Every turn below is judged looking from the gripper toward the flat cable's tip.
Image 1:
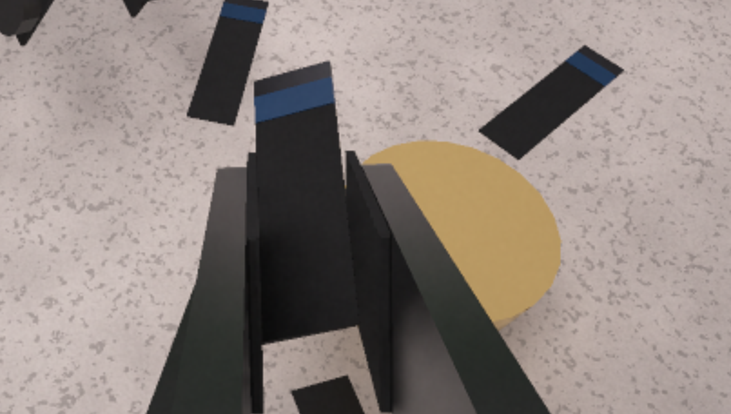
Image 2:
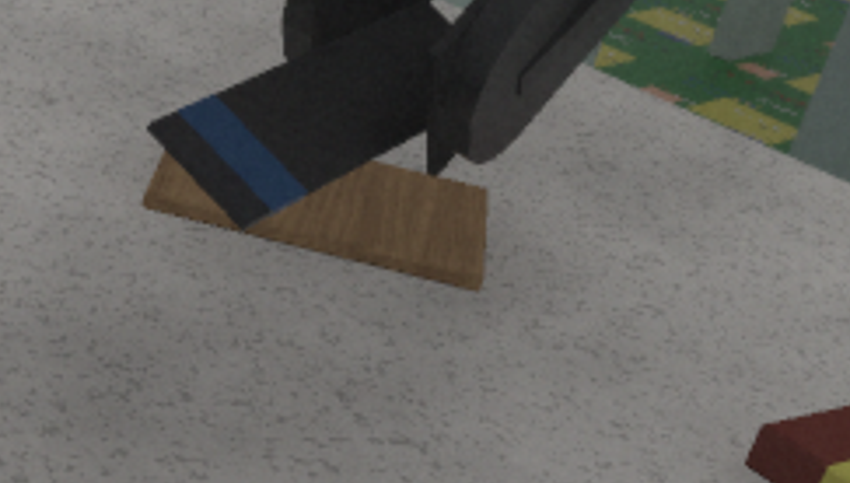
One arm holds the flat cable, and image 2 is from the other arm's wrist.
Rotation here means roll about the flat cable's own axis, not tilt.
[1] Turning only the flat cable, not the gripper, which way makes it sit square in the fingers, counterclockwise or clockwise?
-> clockwise

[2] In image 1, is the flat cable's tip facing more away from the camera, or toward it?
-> away

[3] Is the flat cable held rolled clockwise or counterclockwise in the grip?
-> counterclockwise
